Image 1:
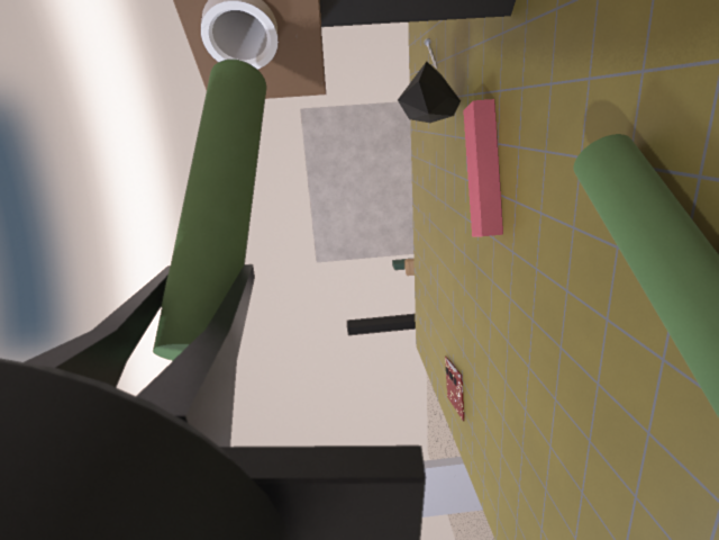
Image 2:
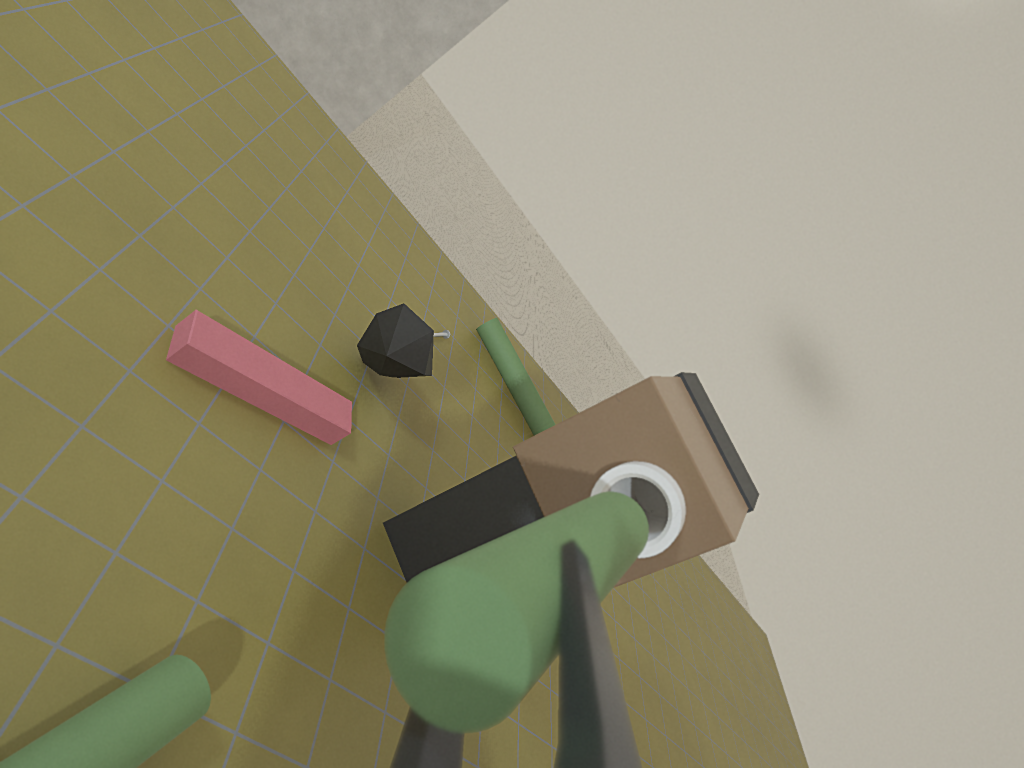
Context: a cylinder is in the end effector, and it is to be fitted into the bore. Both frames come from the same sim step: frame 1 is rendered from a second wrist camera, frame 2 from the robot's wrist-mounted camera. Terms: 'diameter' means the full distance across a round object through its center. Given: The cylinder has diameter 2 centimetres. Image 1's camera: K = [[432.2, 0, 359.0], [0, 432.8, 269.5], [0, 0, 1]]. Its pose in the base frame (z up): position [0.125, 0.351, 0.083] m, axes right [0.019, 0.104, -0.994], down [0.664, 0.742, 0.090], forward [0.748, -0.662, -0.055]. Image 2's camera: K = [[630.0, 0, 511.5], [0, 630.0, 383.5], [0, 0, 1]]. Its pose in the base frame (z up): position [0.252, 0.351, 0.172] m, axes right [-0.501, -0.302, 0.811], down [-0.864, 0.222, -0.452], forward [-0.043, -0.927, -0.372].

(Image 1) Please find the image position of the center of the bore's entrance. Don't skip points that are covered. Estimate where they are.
x=240, y=38
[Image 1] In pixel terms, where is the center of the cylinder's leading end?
x=238, y=83
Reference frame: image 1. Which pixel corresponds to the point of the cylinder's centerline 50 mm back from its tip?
x=219, y=197
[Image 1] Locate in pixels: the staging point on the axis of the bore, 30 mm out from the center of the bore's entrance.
x=238, y=91
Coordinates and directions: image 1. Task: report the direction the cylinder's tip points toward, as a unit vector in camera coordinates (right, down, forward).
[-0.01, -0.90, 0.44]
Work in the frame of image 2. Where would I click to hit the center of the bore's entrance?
x=634, y=510
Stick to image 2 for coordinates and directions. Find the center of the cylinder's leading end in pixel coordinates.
x=611, y=528
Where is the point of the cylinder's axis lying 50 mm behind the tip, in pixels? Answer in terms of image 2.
x=562, y=565
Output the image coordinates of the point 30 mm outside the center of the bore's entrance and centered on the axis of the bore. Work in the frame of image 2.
x=607, y=532
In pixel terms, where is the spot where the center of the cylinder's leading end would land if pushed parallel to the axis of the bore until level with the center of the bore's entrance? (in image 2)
x=633, y=510
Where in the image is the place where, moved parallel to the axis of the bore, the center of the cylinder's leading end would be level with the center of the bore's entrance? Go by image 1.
x=240, y=38
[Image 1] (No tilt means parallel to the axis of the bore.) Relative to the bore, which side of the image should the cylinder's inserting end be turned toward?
Left
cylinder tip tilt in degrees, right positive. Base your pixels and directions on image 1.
5
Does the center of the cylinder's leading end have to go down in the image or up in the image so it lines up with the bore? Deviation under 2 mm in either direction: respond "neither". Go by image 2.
neither
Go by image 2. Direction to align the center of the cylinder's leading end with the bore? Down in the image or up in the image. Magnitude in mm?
0.0 mm
